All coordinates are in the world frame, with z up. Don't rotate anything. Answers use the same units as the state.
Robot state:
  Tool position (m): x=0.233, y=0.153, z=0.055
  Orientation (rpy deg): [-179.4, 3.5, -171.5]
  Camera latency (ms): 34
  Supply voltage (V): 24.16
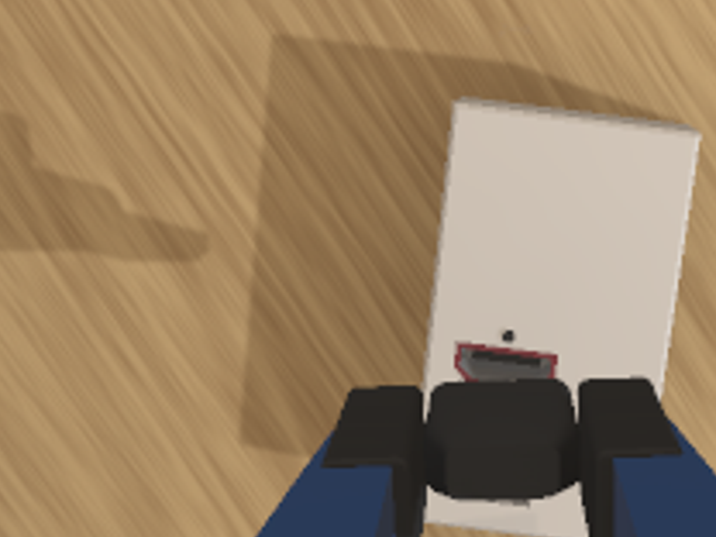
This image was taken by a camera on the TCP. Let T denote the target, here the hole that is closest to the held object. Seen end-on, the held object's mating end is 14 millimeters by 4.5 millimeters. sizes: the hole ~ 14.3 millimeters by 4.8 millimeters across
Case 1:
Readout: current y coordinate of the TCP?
0.153
